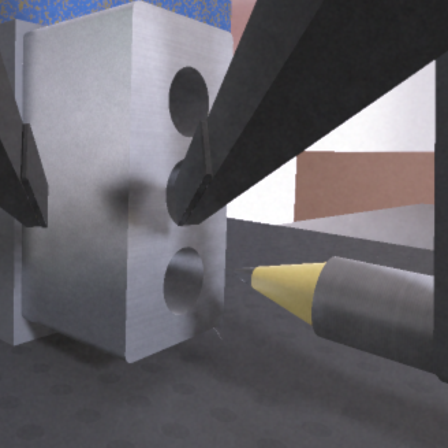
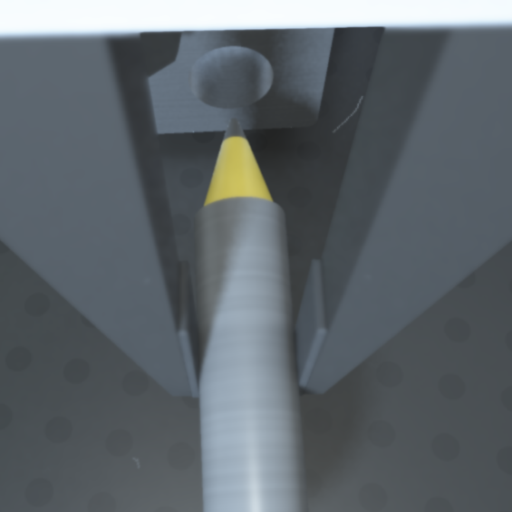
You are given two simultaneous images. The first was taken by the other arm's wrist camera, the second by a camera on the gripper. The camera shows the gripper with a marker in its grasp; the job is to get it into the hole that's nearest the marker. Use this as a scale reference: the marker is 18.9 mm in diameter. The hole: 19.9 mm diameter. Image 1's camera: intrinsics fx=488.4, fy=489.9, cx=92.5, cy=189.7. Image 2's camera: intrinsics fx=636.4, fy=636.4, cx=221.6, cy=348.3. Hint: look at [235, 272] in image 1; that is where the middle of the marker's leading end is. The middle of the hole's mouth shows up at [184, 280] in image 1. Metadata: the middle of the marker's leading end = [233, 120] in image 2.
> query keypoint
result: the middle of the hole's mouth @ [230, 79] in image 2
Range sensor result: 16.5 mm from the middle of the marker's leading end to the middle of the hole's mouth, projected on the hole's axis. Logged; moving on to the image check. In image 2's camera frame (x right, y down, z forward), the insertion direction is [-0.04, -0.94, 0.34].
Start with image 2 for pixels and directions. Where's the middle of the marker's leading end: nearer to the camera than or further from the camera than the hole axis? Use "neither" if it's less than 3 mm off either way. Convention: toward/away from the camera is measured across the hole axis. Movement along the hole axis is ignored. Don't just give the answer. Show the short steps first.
Image 2: leading end at [233, 120], hole at [230, 79]
Image 1: leading end at [235, 272], hole at [184, 280]
Let g be the gap along the axis, d the offset away from image 2's camera, and s the offset to the right in image 2
s ≈ 0.1 mm
In image 2 it looks 8.3 mm out along the axis: 0.74 g + 0.68 d = 8.3
In image 1 it looks -5.4 mm across the axis (down is positive): 0.94 d - 0.33 s = -5.4
Solving: g = 16.5 mm, d = -5.7 mm
Final answer: nearer

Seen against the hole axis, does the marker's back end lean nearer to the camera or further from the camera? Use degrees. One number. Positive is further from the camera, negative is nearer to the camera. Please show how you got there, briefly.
If it were straight, the marker would be seen about 51° from end-on
It's seen about 54° from end-on
Its back end leans 54 - 51 = 3° further from the camera, so its leading end points nearer to the camera
Final answer: +3
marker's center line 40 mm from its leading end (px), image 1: [407, 317]
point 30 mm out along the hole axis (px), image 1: [284, 304]
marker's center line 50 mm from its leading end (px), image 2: [246, 339]
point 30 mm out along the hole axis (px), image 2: [237, 188]
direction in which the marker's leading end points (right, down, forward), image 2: [-0.04, -0.96, 0.29]
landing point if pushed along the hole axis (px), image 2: [230, 61]
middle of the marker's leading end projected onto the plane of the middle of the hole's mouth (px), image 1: [184, 261]
